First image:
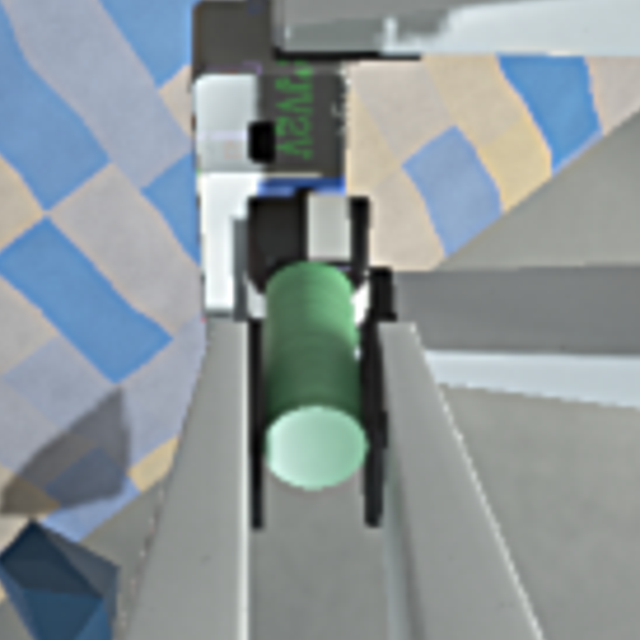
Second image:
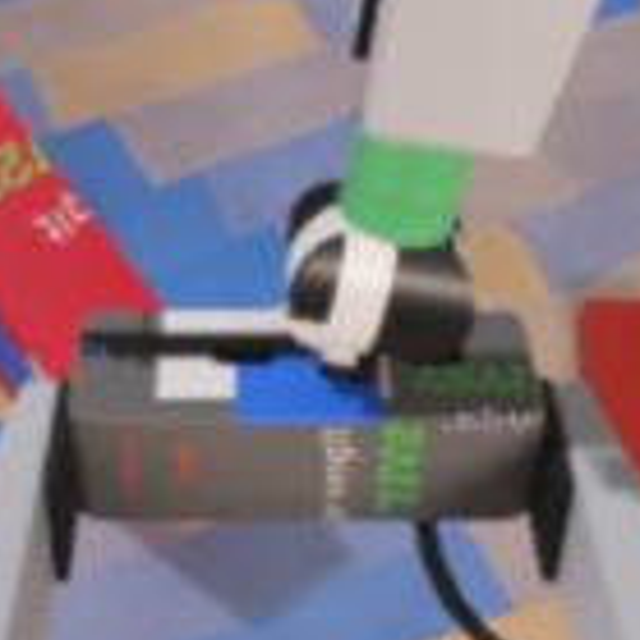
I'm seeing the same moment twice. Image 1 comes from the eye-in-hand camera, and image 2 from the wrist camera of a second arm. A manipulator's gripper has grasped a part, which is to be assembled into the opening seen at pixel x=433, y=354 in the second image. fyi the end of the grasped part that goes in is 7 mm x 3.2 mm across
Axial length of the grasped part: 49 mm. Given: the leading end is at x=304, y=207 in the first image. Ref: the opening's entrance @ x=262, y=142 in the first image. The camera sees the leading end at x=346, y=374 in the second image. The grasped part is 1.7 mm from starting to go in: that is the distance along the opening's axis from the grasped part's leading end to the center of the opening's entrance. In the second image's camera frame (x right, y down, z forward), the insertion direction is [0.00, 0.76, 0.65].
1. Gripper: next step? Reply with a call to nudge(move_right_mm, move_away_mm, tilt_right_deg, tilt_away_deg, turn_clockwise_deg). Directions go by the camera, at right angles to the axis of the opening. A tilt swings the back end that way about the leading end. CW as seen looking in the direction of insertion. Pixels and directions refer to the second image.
nudge(9.7, 6.9, -11, -2, -1)

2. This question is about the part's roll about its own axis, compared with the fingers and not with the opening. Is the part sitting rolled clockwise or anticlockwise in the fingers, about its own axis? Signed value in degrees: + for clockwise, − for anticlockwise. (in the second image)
0
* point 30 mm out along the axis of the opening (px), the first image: x=267, y=309
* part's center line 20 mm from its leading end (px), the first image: x=308, y=293
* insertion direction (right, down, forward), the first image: [-0.03, -0.76, 0.65]
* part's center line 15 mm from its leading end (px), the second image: x=378, y=266
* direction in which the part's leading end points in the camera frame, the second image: [-0.19, 0.76, 0.63]
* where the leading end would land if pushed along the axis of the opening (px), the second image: x=345, y=385
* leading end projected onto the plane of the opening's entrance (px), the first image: x=303, y=199

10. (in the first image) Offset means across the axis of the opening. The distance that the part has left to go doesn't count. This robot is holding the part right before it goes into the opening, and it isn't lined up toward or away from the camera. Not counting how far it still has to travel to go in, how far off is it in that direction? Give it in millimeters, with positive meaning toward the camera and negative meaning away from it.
-11 mm

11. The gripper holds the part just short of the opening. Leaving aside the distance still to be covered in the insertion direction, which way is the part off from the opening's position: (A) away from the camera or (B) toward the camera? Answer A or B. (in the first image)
A
